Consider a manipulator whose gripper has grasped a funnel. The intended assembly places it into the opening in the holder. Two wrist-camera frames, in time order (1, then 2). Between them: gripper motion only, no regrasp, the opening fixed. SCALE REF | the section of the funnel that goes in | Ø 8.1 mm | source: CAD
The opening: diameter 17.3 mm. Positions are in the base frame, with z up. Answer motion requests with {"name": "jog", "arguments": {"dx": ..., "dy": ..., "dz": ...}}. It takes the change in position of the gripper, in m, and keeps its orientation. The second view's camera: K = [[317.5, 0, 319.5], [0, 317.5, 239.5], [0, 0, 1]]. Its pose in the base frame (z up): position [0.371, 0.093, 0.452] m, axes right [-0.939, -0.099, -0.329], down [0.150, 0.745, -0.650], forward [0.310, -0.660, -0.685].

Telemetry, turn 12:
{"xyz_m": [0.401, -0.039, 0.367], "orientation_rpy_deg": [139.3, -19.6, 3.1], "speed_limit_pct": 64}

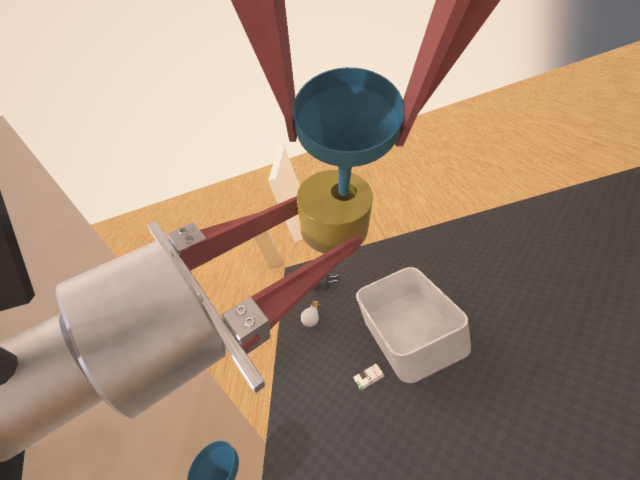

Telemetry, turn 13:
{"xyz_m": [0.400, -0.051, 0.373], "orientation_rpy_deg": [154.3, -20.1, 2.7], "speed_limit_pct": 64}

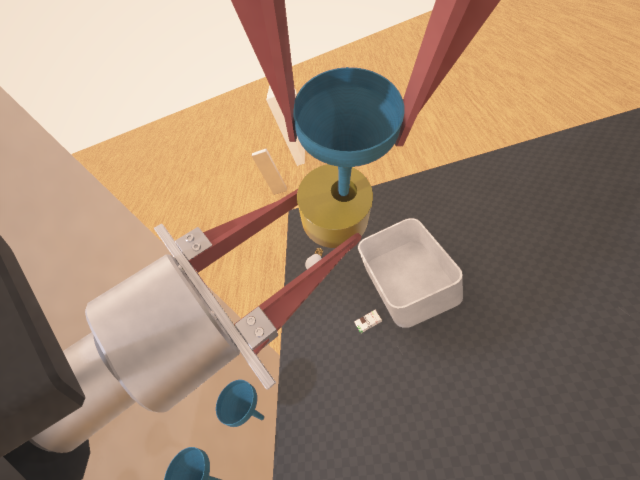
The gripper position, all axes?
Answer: [0.400, -0.051, 0.373]

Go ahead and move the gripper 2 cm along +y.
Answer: {"name": "jog", "arguments": {"dx": 0.000, "dy": 0.020, "dz": 0.000}}

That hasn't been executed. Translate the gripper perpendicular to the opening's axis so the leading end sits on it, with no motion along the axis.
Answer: {"name": "jog", "arguments": {"dx": 0.000, "dy": -0.002, "dz": 0.001}}

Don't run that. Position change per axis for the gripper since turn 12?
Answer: [-0.001, -0.012, 0.006]
